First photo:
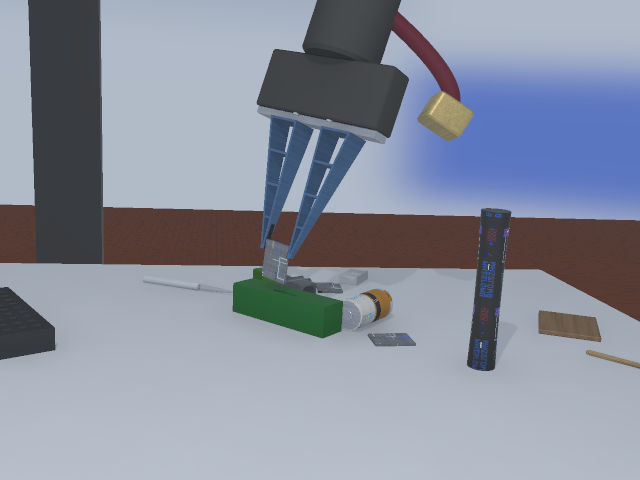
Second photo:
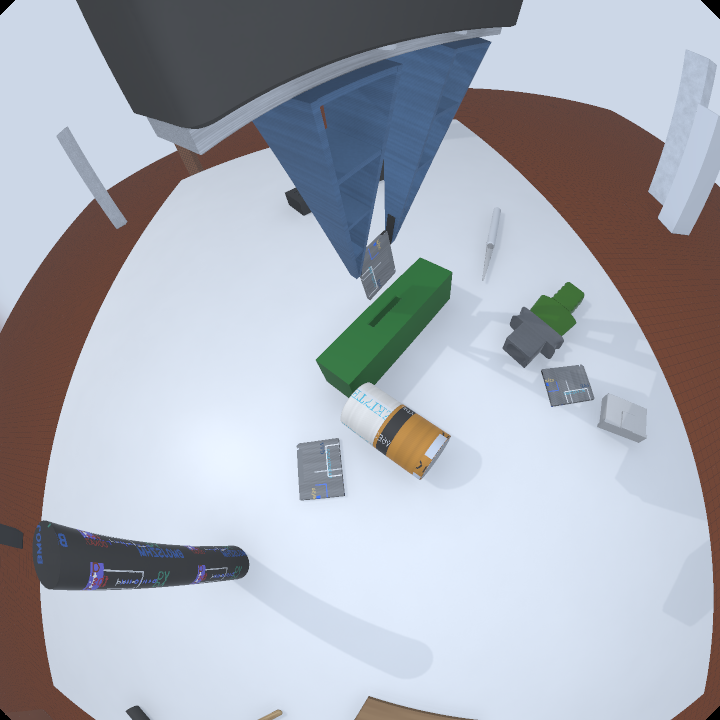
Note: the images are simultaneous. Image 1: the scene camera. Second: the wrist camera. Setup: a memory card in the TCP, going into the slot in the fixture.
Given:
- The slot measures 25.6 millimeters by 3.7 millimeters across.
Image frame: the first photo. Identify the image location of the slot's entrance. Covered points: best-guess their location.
[285, 292]
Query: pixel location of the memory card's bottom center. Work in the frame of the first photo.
[273, 279]
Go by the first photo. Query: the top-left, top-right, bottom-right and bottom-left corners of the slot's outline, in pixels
[271, 289], [274, 289], [298, 295], [295, 296]
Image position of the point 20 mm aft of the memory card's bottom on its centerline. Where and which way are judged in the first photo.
[276, 256]
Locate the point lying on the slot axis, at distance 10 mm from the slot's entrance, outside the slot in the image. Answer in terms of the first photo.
[285, 280]
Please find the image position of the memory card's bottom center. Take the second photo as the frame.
[382, 285]
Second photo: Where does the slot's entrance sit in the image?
[385, 310]
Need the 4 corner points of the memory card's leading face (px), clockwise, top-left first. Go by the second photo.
[393, 270], [396, 272], [370, 300], [367, 299]
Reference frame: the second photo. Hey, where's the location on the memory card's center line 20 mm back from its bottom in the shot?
[375, 261]
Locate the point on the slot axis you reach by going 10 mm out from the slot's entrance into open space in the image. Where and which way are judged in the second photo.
[383, 298]
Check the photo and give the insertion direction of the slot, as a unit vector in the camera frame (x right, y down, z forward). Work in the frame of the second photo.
[0.16, 0.51, 0.85]
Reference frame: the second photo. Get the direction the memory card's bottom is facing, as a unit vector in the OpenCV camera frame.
[0.23, 0.42, 0.88]
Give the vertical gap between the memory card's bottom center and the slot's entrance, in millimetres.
10.4
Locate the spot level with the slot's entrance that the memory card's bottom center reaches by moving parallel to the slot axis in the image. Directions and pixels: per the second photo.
[383, 297]
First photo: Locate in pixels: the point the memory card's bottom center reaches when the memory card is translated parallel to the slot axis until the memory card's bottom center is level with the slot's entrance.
[272, 292]
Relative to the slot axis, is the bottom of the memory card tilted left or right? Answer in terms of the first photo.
left
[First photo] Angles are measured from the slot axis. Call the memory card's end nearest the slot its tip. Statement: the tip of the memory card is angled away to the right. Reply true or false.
false
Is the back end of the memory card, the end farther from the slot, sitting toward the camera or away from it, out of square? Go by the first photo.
Toward the camera
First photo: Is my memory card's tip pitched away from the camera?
Yes.
